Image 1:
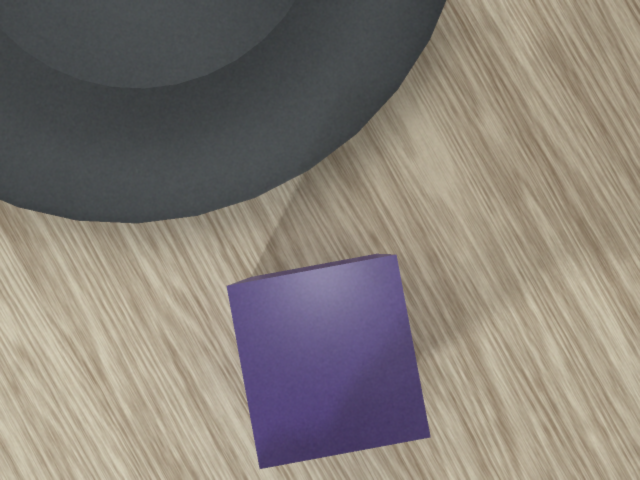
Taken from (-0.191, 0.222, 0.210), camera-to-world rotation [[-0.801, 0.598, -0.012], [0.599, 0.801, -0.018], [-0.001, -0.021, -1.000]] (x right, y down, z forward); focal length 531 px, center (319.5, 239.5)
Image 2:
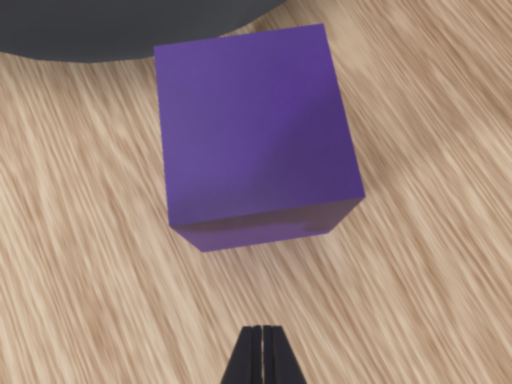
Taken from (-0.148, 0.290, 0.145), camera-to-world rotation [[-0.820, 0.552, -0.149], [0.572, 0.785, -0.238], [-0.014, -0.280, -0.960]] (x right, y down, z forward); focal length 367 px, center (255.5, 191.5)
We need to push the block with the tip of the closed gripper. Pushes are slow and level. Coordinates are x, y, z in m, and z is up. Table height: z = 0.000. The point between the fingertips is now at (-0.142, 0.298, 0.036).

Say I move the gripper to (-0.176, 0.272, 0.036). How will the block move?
It slides, and turns counterclockwise by about 10° (seen from above).

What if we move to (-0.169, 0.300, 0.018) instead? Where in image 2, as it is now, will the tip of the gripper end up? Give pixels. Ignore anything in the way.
(331, 288)

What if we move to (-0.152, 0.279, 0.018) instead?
(254, 264)

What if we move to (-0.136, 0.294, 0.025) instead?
(238, 335)
